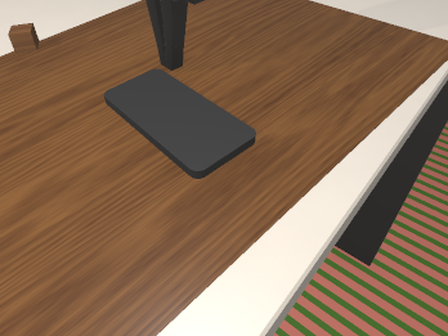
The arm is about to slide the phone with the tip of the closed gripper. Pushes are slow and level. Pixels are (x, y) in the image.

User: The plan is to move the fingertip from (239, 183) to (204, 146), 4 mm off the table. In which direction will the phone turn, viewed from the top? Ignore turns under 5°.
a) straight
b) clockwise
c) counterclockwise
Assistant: a
